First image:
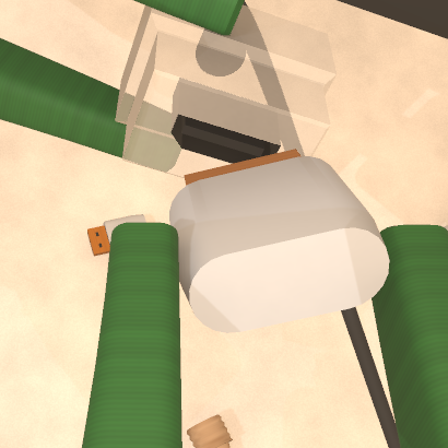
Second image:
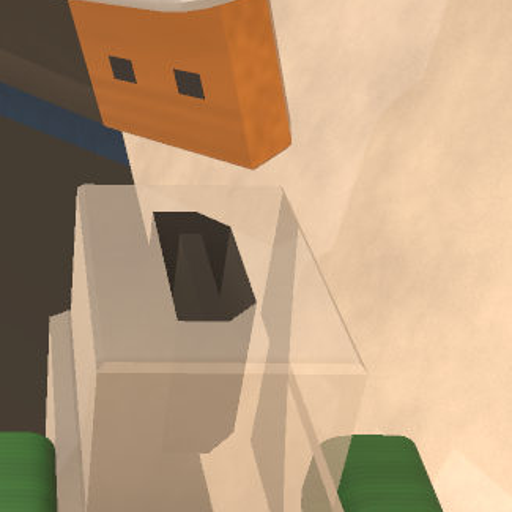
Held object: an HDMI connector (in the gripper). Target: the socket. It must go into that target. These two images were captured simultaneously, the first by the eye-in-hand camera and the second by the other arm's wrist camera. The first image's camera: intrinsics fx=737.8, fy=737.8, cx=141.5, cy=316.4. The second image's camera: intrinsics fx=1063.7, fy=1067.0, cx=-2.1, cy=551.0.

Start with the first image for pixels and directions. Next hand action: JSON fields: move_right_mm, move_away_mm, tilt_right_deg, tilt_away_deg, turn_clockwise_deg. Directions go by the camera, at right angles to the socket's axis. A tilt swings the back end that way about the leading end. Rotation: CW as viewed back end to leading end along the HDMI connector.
{"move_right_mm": -2.2, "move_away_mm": -0.3, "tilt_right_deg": -7, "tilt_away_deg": 19, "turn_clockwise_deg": 31}
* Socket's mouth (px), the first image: (223, 144)
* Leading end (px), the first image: (242, 178)
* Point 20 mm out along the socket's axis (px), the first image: (226, 247)
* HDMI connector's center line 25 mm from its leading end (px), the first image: (278, 260)
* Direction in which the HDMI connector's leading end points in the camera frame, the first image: [-0.02, -0.48, 0.88]
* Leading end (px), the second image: (203, 130)
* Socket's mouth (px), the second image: (203, 262)
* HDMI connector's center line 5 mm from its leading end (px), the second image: (183, 43)
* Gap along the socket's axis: 7.1 mm
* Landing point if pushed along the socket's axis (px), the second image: (188, 246)
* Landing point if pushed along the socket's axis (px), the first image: (240, 145)
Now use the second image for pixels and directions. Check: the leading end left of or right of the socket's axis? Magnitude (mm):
Left, 1.0 mm
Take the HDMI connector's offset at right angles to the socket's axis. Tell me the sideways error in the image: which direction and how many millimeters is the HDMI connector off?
Left, 1.0 mm
